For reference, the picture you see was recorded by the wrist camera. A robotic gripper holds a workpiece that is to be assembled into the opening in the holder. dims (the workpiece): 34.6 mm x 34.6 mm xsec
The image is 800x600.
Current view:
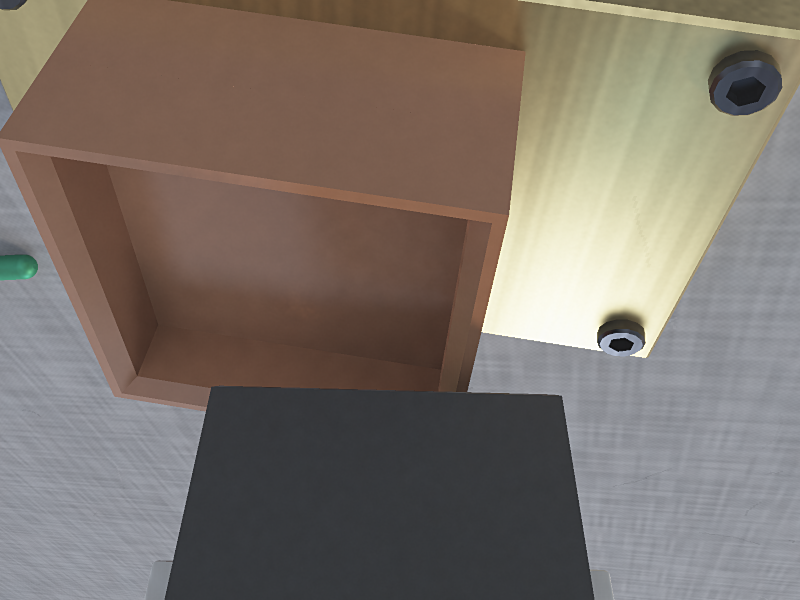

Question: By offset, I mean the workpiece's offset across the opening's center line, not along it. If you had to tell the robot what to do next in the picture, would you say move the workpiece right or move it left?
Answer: I'd say move it left.
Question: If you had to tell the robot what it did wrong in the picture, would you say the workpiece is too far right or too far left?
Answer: I'd say it's too far right.
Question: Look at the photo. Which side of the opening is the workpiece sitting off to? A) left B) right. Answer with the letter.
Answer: B
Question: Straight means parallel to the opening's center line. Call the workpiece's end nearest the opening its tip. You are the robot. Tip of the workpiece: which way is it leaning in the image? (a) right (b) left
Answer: b
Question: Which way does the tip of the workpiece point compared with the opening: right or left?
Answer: Left
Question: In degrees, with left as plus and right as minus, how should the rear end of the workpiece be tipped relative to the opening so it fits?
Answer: +7°
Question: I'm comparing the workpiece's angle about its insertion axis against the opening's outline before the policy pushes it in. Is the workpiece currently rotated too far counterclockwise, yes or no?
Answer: Yes.
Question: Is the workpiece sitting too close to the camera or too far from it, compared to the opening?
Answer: Too far
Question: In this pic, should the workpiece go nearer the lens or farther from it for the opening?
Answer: Nearer
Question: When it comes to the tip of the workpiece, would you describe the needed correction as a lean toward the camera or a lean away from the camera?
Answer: Toward
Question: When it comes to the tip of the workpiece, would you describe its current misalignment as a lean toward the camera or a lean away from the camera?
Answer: Away
